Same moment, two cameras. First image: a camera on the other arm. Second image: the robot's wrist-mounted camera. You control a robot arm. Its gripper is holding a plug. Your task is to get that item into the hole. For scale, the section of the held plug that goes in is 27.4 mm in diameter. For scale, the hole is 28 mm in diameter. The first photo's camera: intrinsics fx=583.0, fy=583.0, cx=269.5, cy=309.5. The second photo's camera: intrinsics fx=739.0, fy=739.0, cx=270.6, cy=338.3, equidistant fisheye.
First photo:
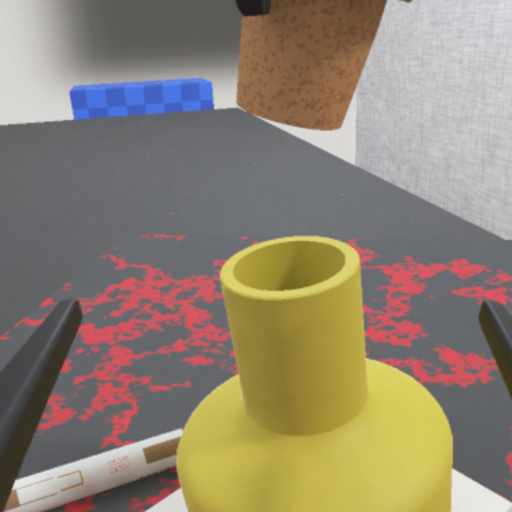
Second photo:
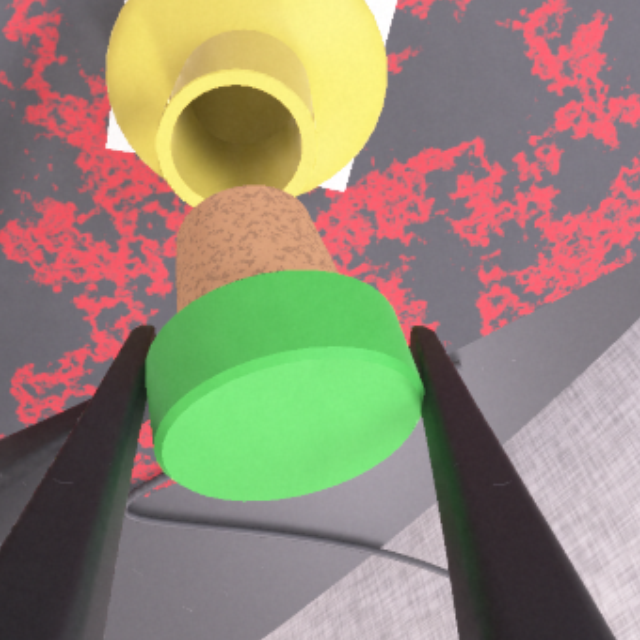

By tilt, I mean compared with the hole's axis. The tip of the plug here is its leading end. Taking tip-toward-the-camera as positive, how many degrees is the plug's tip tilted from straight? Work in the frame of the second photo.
15 degrees

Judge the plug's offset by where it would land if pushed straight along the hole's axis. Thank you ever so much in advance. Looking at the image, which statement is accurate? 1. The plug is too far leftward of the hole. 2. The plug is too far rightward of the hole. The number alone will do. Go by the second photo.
2

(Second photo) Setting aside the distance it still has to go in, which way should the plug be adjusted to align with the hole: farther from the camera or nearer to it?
Nearer

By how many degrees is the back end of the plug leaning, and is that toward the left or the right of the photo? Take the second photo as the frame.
13°, toward the right.

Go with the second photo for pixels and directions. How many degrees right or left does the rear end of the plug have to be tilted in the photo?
13° left.
